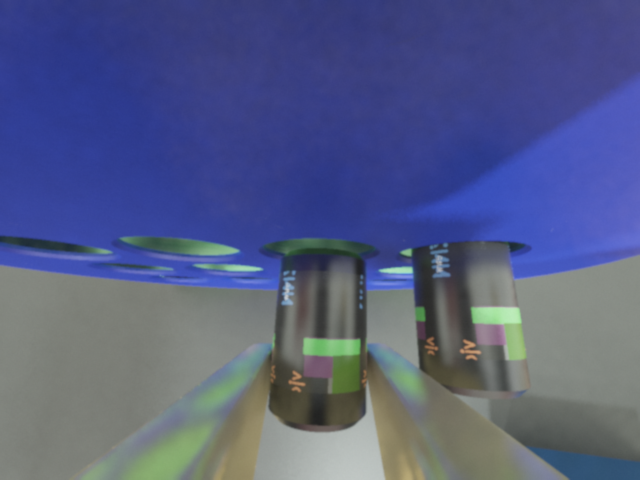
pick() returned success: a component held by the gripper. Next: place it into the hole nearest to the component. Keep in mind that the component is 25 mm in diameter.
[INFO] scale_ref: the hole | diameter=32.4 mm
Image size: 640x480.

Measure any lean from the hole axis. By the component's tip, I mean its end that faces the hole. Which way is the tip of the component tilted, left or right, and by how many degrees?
Right, 1.8 degrees
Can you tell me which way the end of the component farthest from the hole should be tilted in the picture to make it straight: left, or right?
Right
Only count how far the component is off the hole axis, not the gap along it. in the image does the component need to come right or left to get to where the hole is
left
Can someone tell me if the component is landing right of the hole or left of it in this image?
It's landing right of it.
